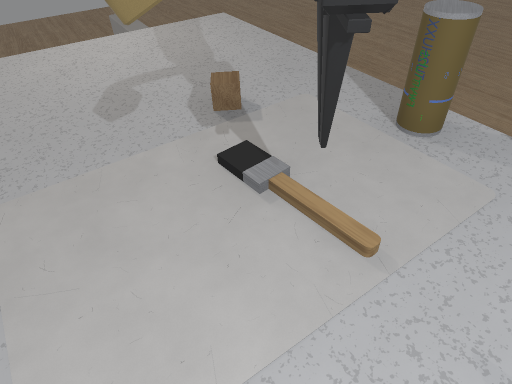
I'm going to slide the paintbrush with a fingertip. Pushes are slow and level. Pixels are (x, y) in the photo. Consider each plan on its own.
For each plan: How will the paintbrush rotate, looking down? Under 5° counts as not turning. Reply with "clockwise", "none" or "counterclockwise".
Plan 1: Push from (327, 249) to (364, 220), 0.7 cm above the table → counterclockwise
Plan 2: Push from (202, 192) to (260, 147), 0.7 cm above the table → clockwise
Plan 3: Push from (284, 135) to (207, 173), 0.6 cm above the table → counterclockwise
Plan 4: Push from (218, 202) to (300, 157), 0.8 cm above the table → clockwise
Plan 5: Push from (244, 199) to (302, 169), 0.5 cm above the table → clockwise
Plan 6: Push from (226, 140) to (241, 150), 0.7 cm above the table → none
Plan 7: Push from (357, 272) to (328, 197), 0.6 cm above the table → counterclockwise
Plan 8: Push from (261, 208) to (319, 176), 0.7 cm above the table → counterclockwise
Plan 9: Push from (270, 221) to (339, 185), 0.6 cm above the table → counterclockwise
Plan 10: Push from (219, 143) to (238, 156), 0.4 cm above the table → none
